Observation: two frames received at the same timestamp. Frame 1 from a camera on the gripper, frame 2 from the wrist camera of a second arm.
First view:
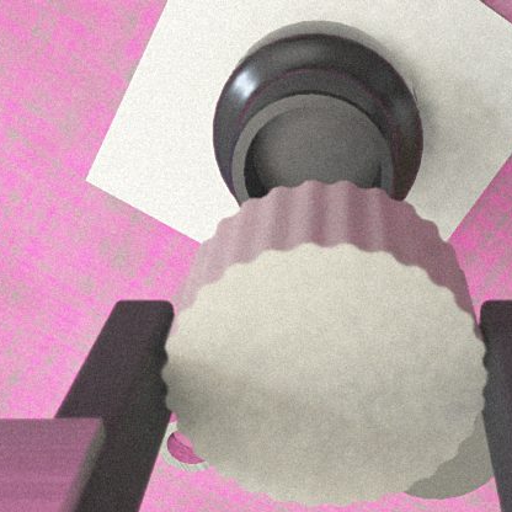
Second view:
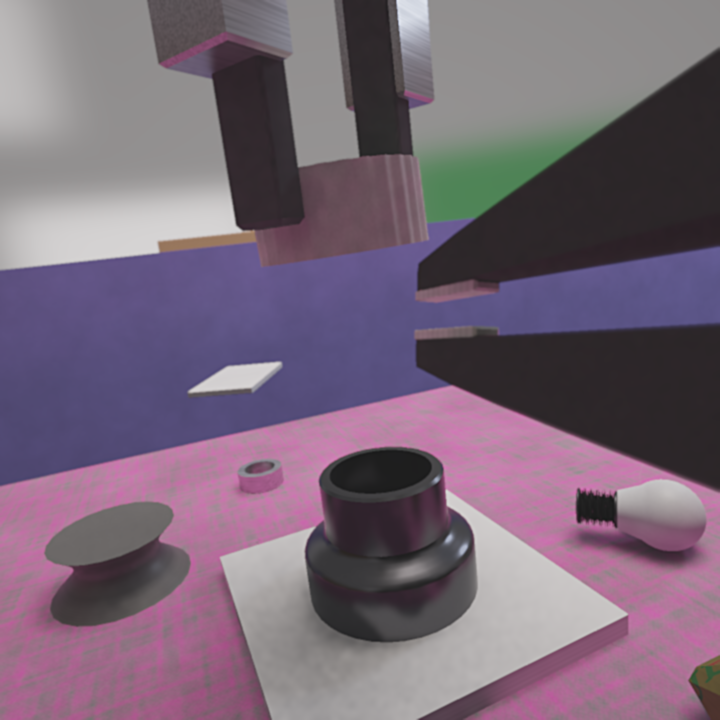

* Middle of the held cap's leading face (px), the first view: (328, 314)
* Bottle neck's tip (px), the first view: (312, 176)
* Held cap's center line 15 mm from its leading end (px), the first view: (327, 364)
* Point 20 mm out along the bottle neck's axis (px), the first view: (307, 208)
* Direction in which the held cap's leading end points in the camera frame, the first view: [-0.03, -0.57, 0.82]
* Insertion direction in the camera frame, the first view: [0.00, -0.55, 0.84]
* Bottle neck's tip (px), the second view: (380, 469)
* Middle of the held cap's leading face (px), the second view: (344, 253)
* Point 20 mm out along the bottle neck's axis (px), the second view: (373, 410)
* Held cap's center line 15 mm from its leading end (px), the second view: (336, 198)
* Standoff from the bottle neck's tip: 69 mm
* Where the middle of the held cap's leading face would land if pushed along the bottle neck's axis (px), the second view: (371, 478)
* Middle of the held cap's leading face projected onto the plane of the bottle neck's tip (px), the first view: (339, 173)
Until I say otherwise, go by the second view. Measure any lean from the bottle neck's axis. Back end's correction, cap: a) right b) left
a
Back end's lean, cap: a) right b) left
b
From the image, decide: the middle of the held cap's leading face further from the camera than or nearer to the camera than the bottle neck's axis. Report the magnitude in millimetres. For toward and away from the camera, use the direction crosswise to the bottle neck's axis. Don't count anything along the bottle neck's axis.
6 mm nearer
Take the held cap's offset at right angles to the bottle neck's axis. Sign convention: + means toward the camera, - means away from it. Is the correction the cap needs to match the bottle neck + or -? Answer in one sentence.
The correction is -.
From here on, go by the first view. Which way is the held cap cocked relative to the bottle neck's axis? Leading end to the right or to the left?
Left
